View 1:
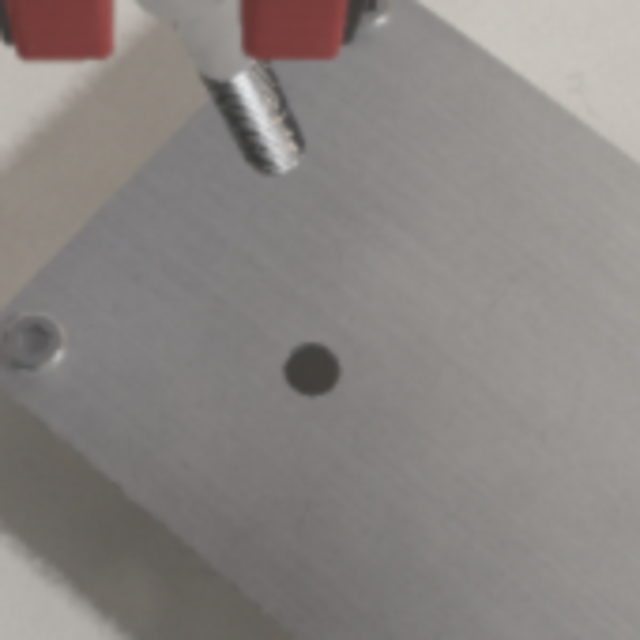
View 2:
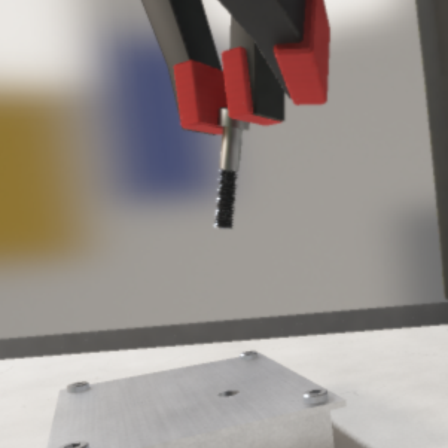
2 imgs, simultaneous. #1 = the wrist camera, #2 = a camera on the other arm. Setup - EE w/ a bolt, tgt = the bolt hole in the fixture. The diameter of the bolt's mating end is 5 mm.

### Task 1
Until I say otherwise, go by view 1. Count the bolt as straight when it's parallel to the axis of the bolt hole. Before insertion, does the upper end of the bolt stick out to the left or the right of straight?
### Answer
left
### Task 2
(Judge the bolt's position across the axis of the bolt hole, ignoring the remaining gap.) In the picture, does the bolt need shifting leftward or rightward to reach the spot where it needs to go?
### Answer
It needs shifting rightward.
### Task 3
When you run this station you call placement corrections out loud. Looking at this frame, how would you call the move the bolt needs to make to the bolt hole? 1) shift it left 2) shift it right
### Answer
2
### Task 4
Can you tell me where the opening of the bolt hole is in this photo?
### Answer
(311, 369)
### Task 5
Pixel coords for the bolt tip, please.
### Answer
(274, 148)
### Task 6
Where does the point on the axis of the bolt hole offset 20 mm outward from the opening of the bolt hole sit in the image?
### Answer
(328, 290)
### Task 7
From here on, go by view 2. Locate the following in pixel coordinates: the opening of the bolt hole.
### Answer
(228, 393)
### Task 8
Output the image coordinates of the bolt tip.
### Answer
(223, 227)
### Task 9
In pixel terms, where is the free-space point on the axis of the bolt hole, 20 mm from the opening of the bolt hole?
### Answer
(219, 320)
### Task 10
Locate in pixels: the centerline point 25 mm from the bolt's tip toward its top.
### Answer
(233, 127)
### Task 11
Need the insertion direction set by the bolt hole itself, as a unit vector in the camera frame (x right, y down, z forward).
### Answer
[0.10, 0.99, 0.11]
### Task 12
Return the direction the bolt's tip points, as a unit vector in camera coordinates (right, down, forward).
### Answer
[-0.15, 0.96, 0.23]
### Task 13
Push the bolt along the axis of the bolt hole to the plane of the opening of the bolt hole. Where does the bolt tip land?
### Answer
(244, 395)
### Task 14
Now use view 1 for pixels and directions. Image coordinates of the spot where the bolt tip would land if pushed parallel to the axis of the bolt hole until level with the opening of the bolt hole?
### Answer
(252, 357)
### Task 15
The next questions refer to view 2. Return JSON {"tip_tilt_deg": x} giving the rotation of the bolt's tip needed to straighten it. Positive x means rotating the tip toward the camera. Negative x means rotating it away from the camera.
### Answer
{"tip_tilt_deg": 10}
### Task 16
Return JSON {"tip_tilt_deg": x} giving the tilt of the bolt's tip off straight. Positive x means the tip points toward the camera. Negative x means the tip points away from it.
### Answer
{"tip_tilt_deg": -10}
